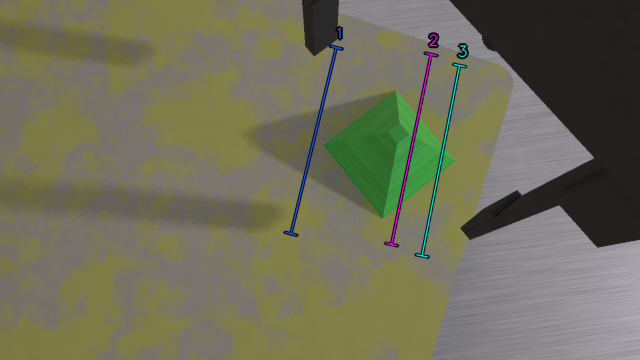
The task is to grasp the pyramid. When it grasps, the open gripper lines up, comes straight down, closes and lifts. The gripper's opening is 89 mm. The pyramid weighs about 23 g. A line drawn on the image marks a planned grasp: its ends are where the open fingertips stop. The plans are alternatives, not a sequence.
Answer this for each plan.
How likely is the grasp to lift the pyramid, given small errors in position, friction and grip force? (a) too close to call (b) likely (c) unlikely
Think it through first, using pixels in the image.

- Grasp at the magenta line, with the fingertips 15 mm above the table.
Open fingertips: (391, 244) and (431, 54)
Way in: clear.
The fingers overlap it by 18 mm from their tips.
They meet a corner or a slope.
That's too steep for friction to hold.
Answer: c

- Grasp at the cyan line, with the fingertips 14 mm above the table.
Open fingertips: (422, 255) and (459, 65)
Way in: clear.
The fingers overlap it by 4 mm from their tips.
They meet a corner or a slope.
That's too steep for friction to hold.
Answer: c
